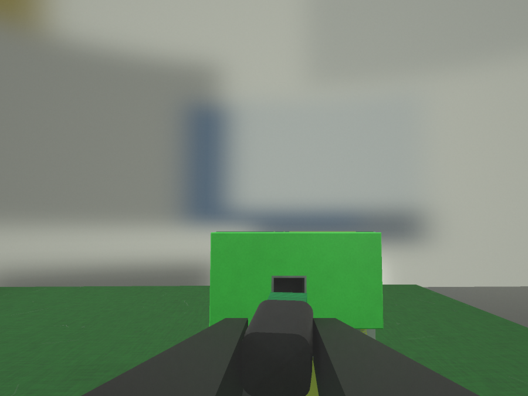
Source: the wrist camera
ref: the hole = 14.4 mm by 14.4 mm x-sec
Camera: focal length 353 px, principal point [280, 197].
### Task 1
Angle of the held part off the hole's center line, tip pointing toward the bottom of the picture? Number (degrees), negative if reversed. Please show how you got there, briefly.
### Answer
Tip at [289, 310]
30 mm back along its center line: [279, 348]
If it were straight, that would be at [291, 334]
The difference has a component of 14.6 px toward the bottom of the picture
At about 3.56 px/mm, that's 14.6 / 3.56 = 4.1 mm
Its rear end leans asin(4.1 / 30) = 8° that way, so its tip points toward the top of the picture
=> -8
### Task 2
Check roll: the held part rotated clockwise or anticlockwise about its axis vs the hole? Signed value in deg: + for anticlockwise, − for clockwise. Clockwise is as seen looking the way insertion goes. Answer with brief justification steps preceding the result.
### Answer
Across its tip, its midline runs from [270, 309] to [307, 310]
Matched to the hole, that would run from [270, 309] to [307, 310]
So it's rolled about 0°
=> 0
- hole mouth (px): [288, 293]
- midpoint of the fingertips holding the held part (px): [280, 337]
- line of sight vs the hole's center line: 11°
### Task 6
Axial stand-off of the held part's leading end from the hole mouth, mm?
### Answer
Hard to tell from nearly end-on: about 23 to 42 mm. A look from the side would settle it.
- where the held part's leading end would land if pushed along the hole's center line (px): [287, 293]
